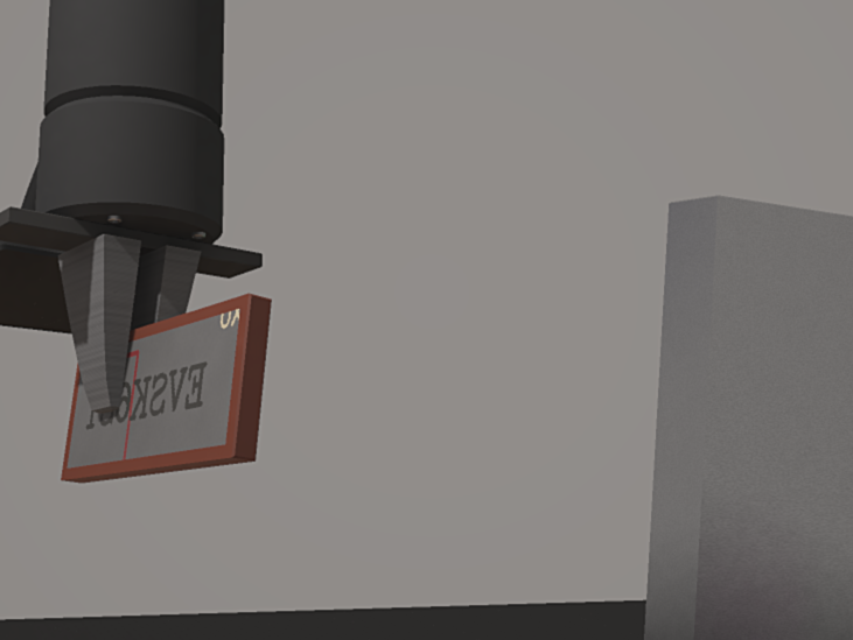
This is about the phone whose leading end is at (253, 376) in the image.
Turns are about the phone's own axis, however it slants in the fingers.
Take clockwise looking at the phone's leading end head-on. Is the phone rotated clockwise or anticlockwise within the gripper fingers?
Clockwise

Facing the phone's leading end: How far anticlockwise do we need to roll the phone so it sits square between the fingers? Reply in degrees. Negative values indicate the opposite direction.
5
